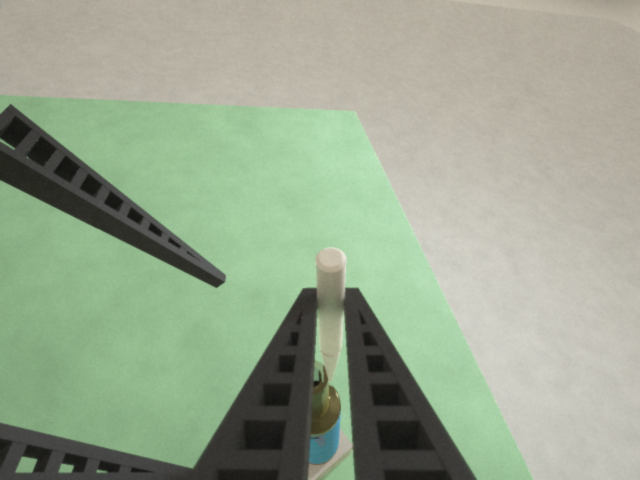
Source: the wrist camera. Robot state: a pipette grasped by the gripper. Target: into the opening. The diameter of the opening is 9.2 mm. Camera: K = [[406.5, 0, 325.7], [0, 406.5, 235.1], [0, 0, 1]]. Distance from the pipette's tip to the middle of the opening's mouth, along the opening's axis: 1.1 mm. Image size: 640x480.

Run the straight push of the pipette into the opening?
Not yet. Move the pipette 8.3 mm left and 2.3 mm away from the camera. Then slide it straight in.
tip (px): [330, 380]
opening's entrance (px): [310, 376]
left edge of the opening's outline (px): [300, 377]
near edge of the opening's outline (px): [311, 387]
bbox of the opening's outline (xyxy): [300, 366, 321, 387]
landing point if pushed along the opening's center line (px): [330, 380]
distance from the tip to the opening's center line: 8.6 mm
